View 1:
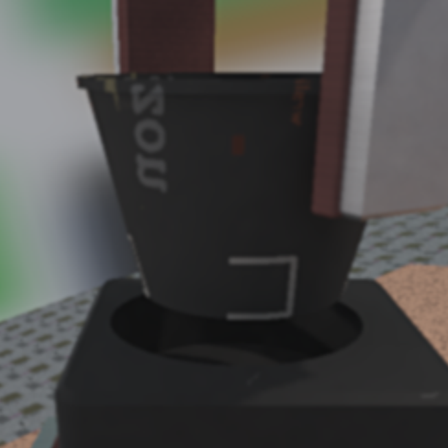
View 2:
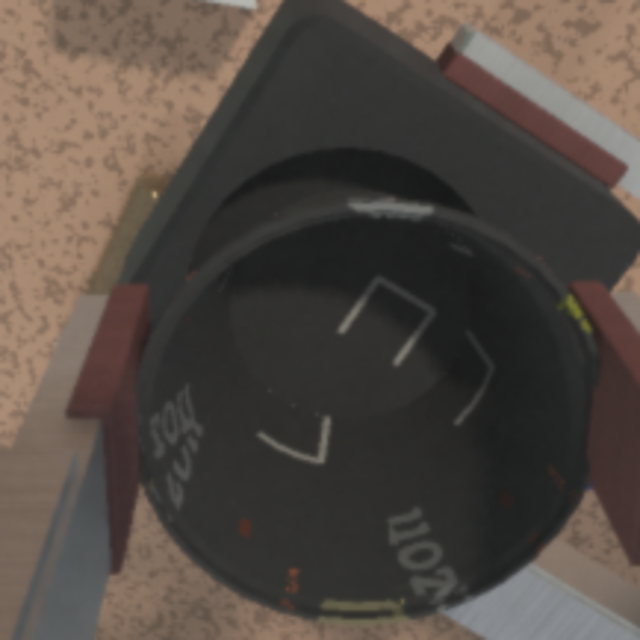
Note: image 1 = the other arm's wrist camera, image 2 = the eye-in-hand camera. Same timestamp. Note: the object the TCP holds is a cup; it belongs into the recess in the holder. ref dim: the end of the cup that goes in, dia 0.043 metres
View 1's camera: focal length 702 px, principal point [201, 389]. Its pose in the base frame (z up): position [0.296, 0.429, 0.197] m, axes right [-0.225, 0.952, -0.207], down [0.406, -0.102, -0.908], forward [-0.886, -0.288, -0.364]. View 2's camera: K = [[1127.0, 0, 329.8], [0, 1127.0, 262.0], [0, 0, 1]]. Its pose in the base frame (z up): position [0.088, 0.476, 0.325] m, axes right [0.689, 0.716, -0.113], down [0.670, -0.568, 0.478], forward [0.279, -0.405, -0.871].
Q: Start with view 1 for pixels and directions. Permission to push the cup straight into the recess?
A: Yes. It's lined up and straight, so slide it straight in.
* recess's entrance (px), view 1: [235, 317]
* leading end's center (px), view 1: [243, 285]
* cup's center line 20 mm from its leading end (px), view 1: [245, 191]
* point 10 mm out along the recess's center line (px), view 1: [237, 273]
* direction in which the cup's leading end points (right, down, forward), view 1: [0.00, 0.90, 0.43]
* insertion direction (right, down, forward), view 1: [0.00, 0.91, 0.42]
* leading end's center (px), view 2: [350, 309]
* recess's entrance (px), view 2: [343, 299]
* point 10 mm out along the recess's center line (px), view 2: [346, 321]
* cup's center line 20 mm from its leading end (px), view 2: [359, 360]
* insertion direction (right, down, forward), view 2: [-0.05, -0.34, 0.94]
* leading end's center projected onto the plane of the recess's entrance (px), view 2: [348, 294]
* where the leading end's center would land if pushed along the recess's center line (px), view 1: [242, 317]
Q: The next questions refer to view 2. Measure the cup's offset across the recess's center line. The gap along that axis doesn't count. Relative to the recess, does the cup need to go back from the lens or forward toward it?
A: Back from the lens, 0.9 mm.
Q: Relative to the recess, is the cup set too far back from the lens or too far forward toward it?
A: Too far forward toward the lens, 0.9 mm.
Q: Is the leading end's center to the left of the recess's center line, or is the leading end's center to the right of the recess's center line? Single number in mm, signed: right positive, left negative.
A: 1.0
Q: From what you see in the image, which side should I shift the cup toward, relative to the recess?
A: The left
